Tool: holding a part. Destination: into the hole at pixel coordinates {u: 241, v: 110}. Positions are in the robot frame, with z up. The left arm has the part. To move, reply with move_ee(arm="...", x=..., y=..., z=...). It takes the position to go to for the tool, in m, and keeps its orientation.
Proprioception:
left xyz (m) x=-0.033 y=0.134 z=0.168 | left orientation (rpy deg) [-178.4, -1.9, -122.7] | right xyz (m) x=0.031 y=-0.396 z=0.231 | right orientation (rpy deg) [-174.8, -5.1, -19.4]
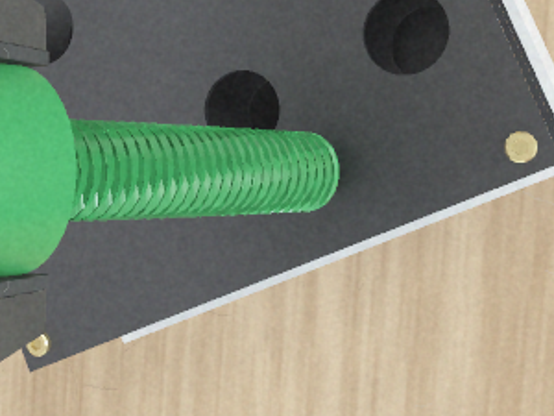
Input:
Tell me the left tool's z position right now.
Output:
0.168

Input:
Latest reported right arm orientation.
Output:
[-174.8, -5.1, -19.4]

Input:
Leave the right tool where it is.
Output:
move_ee(arm="right", x=0.031, y=-0.396, z=0.231)
